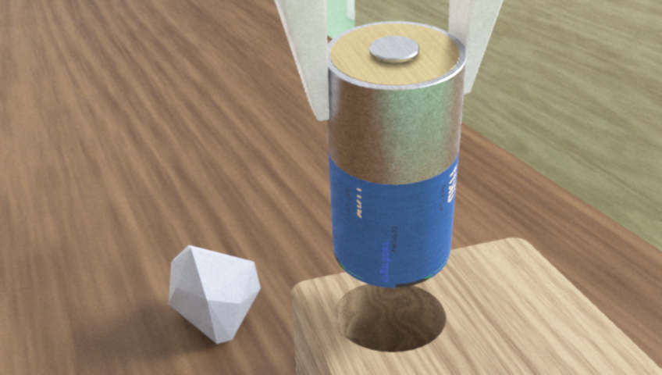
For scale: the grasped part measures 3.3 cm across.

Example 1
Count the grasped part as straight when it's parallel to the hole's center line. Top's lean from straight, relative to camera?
9.6° toward the camera.
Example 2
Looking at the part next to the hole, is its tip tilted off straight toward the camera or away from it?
Its tip is tilted off away from the camera.
